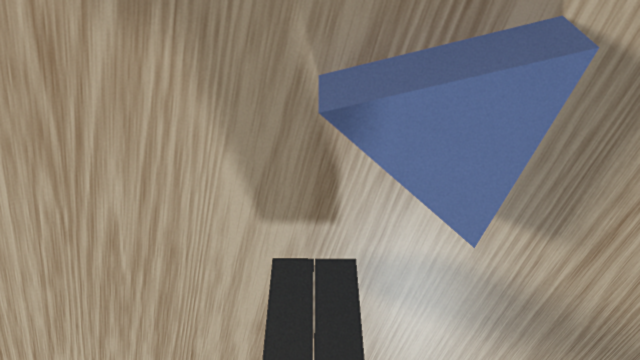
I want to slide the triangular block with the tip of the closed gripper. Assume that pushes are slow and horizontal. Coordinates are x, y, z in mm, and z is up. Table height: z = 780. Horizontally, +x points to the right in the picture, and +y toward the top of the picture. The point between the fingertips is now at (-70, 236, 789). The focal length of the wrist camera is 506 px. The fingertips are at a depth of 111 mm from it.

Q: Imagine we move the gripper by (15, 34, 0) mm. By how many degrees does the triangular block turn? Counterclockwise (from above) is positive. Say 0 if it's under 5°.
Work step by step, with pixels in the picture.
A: The push goes from (314, 273) to (398, 139).
In the picture, it goes mostly up.
The center of mass is at (452, 125). Projected to the push's height, it's at (455, 132).
The push's line passes left of the center of mass.
Pushing up, left of the center of mass, turns it clockwise.
Answer: -19

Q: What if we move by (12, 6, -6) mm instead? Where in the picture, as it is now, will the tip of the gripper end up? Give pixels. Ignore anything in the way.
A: (367, 234)
